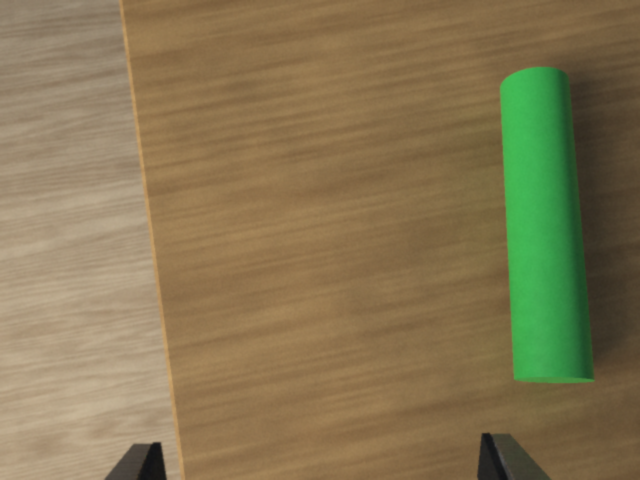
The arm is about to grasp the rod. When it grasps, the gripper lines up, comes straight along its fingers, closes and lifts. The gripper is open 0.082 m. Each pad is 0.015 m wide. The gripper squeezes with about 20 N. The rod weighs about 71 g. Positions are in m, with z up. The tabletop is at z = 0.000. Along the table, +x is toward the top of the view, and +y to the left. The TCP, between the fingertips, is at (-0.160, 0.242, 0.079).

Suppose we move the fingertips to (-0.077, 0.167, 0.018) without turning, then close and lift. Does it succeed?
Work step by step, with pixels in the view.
Open fingertips: (407, 230) and (613, 225)
Their height above the table: 0.018 m
Way in: clear.
The fingers overlap it by 0.020 m from their tips.
Width at the pads: 0.028 m
Once gripped, the pads press on it about 10° from head-on.
Weight: about 71 g
Center of mass: (543, 221)
The pads can hold that.
Answer: Yes.
